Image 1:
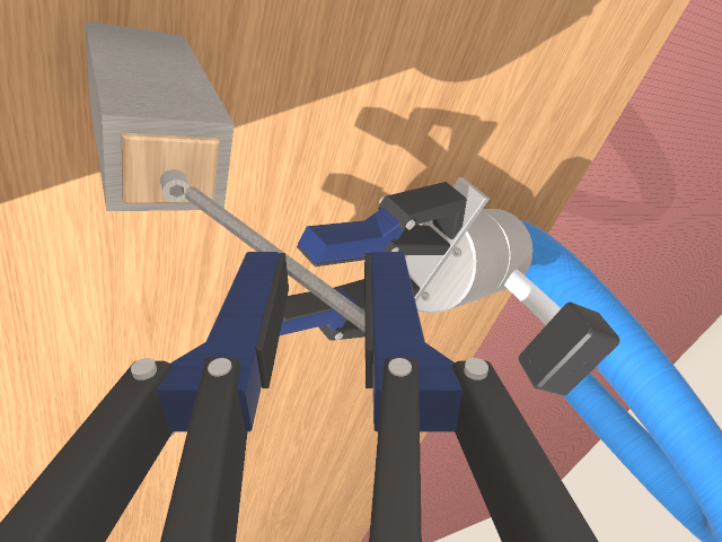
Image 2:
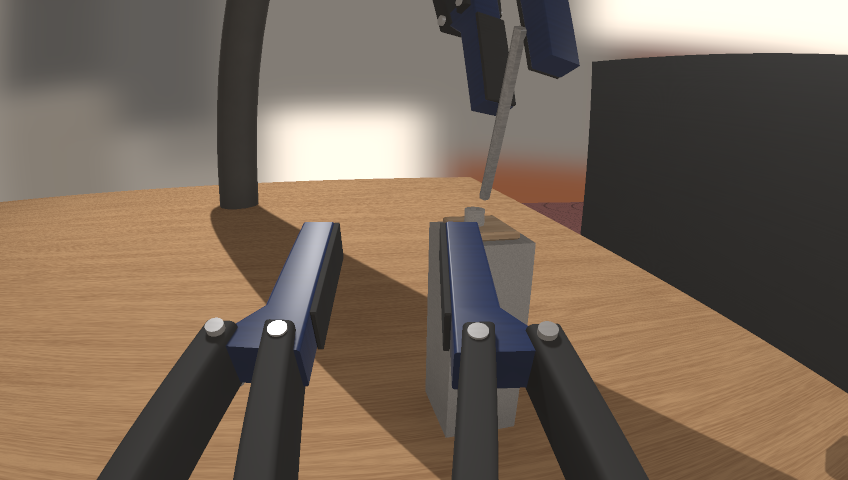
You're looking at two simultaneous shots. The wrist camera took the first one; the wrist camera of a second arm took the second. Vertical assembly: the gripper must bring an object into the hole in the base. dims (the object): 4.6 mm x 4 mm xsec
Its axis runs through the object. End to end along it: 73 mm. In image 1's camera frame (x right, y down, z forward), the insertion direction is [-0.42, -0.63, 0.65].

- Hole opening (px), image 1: (176, 191)
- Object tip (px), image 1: (189, 192)
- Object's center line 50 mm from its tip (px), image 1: (308, 280)
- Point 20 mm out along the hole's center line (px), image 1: (188, 226)
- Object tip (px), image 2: (484, 197)
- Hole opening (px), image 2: (474, 208)
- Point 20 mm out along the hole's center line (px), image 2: (476, 160)
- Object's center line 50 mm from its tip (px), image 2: (508, 88)
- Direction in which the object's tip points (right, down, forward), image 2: [-0.09, 0.69, 0.72]
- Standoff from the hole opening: 5.3 mm
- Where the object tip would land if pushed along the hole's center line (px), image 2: (483, 210)
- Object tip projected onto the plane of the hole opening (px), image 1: (186, 183)
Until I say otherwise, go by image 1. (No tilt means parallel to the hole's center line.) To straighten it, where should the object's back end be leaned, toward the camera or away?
It should be leaned toward the camera.
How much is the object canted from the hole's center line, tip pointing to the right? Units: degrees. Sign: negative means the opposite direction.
-27
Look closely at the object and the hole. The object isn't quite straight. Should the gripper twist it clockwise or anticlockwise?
clockwise
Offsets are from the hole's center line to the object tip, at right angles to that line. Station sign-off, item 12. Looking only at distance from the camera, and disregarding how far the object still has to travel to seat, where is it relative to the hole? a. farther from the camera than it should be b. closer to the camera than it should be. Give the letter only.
b
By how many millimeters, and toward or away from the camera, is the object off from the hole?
1.8 mm toward the camera.
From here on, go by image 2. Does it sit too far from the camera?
No.
